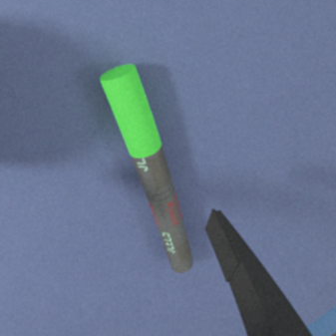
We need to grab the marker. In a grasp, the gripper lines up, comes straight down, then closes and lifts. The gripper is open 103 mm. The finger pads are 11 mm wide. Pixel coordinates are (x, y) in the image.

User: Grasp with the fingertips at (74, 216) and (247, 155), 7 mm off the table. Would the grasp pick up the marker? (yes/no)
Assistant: yes
